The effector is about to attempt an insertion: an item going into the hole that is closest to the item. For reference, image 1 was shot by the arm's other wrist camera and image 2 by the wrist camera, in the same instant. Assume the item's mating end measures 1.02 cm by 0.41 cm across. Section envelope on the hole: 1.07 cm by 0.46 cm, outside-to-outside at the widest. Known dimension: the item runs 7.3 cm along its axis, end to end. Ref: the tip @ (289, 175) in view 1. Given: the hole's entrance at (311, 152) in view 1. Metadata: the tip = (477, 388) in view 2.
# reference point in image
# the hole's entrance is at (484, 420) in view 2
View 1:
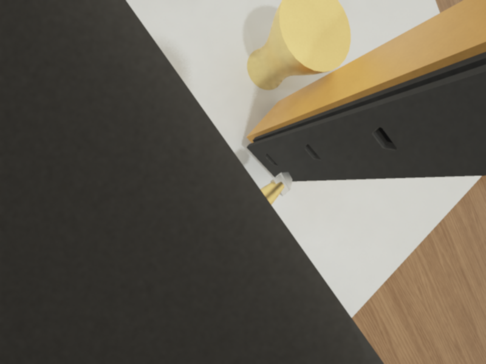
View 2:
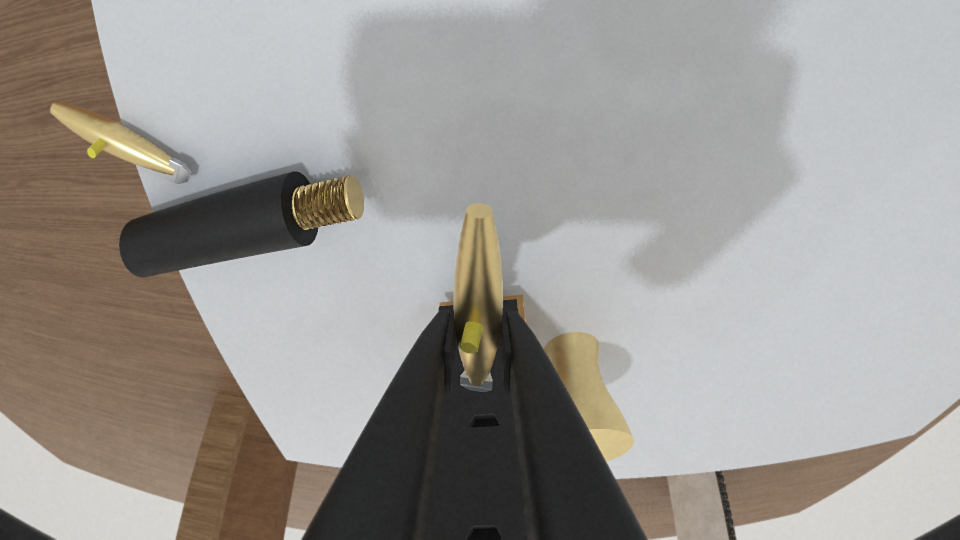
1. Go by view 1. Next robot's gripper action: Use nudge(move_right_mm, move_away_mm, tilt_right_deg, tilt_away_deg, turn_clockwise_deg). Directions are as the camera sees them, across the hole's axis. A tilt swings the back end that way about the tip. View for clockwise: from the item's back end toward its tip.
nudge(1.7, -4.4, 8, 4, -10)
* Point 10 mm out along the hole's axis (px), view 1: (300, 167)
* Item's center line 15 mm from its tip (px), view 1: (267, 195)
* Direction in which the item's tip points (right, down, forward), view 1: [0.72, -0.62, 0.32]
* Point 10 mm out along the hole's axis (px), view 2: (480, 407)
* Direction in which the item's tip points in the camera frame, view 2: [-0.01, 0.70, 0.72]
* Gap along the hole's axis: 14.8 mm
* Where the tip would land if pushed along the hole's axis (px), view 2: (483, 409)
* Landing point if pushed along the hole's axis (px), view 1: (306, 154)
